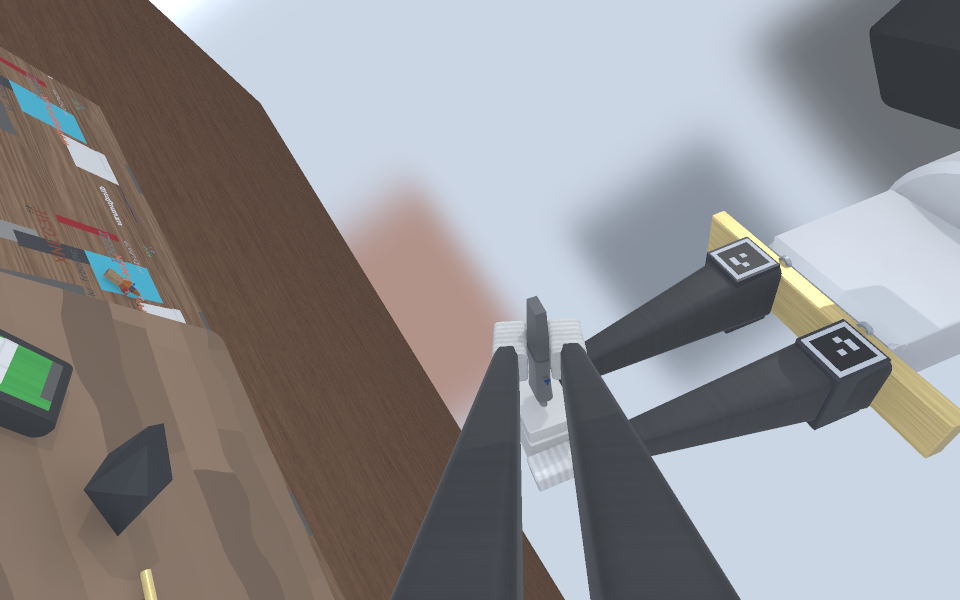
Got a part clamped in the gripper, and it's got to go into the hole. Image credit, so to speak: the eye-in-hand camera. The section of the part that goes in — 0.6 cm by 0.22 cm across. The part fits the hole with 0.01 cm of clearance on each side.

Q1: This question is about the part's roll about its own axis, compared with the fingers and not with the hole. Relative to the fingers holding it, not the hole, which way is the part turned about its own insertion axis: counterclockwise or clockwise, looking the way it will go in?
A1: Counterclockwise
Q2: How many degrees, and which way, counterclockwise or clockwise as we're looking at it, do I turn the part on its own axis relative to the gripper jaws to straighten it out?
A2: 20 degrees clockwise
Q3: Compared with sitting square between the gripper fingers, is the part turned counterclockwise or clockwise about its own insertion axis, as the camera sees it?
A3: Counterclockwise
